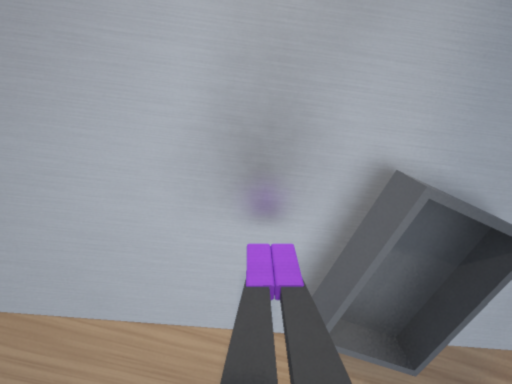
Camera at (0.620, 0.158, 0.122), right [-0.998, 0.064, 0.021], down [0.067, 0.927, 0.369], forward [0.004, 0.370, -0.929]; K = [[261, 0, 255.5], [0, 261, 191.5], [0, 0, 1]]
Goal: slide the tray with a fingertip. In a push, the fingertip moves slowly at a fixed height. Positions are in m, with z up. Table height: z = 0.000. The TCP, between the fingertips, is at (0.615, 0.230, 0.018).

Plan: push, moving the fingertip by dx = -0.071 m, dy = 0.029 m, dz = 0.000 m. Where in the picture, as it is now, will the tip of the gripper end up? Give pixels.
(411, 289)

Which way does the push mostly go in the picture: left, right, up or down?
right

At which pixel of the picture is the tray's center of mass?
(403, 276)

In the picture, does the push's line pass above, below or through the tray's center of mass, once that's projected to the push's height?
Through it

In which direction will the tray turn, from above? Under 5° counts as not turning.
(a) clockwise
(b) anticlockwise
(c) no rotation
c

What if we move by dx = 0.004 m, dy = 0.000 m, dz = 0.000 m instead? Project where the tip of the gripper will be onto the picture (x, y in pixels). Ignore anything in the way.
(262, 251)
